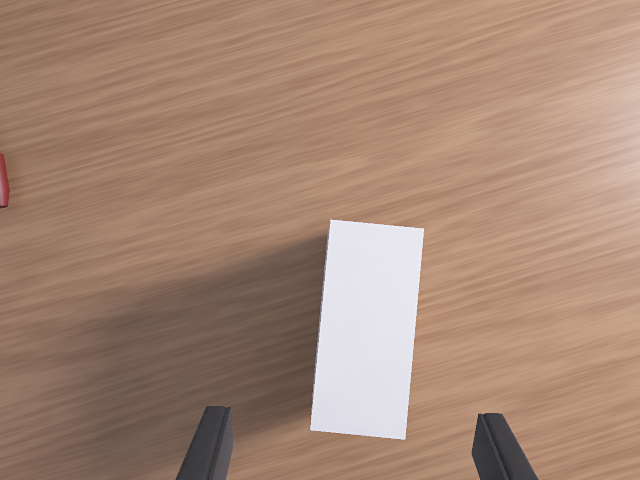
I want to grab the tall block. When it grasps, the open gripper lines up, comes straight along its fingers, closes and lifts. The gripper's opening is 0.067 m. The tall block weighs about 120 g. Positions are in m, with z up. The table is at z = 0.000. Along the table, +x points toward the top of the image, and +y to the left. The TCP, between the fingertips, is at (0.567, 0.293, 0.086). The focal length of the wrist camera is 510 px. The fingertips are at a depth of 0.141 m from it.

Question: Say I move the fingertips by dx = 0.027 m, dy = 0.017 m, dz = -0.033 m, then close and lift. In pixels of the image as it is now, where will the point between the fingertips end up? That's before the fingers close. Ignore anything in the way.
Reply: (296, 320)

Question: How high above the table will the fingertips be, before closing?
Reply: 0.053 m

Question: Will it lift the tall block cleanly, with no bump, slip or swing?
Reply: No.

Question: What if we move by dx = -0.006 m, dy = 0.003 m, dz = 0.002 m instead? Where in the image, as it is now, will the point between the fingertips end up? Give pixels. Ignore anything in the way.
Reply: (344, 456)

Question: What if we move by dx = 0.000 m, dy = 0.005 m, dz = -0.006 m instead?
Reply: (333, 423)

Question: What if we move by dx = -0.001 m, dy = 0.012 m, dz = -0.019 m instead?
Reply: (312, 414)

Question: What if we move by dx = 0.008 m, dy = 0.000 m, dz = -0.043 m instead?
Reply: (345, 369)
